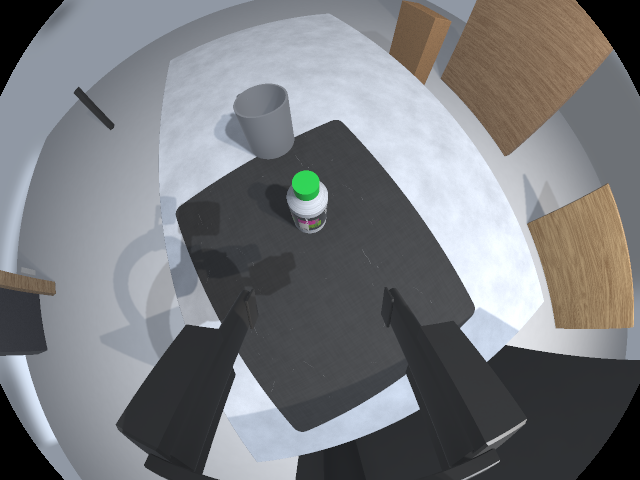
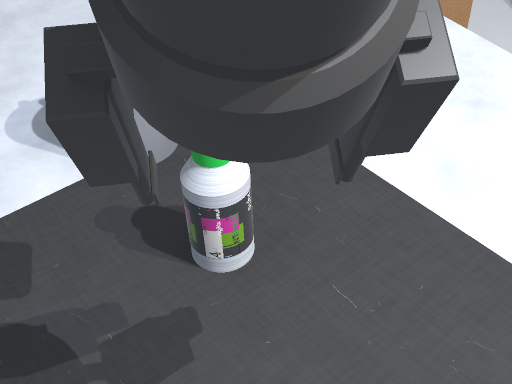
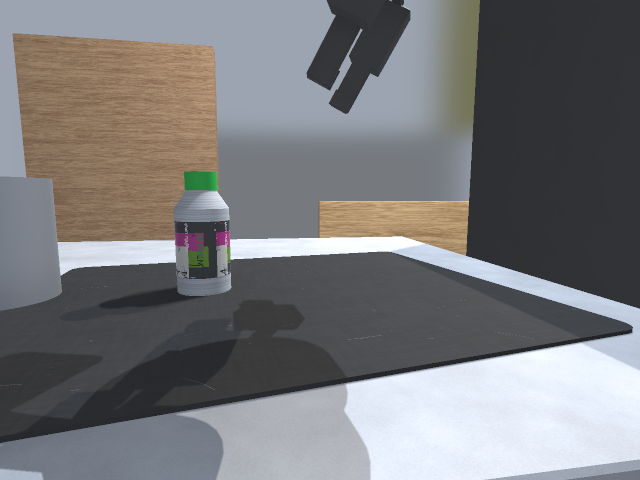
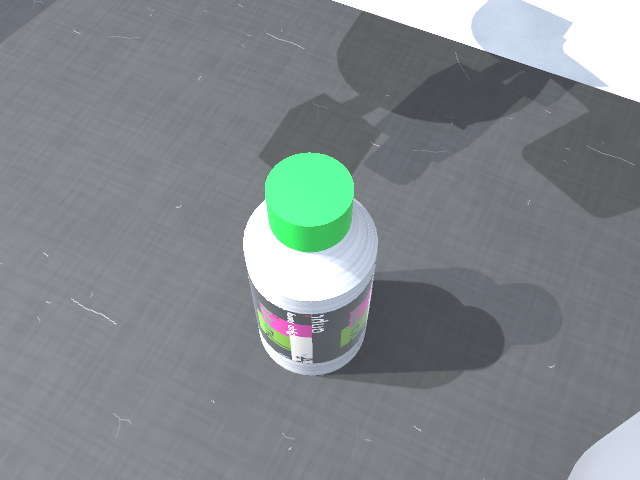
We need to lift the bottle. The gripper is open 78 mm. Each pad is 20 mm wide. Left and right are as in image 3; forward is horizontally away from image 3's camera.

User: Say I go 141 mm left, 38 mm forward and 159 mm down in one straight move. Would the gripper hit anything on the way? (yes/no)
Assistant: yes
